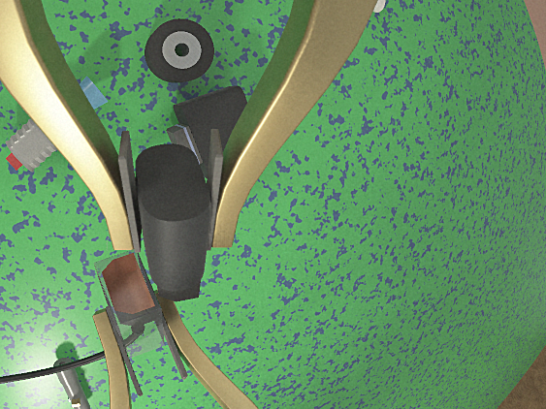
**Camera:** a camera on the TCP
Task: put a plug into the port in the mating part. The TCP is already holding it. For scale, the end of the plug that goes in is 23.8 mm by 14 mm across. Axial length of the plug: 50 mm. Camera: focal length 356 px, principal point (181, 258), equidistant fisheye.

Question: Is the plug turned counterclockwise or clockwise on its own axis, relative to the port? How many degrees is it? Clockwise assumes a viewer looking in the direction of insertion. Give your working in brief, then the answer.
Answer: Across its tip, its midline runs from (154, 276) to (191, 270)
Matched to the port, that would run from (155, 279) to (190, 267)
So it's rolled about 10° clockwise
Answer: 10° clockwise

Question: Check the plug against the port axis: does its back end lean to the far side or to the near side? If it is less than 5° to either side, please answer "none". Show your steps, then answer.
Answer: If it were straight, the plug would be seen about 27° from end-on
It's seen about 29° from end-on
Its back end leans 29 - 27 = 2° to the far side, so its tip points to the near side
Answer: none

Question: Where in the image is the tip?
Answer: (173, 273)

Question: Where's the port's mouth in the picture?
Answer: (125, 284)

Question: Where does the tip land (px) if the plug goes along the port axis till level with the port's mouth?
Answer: (173, 274)

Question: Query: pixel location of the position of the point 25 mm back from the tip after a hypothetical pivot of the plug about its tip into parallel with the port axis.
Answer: (173, 237)
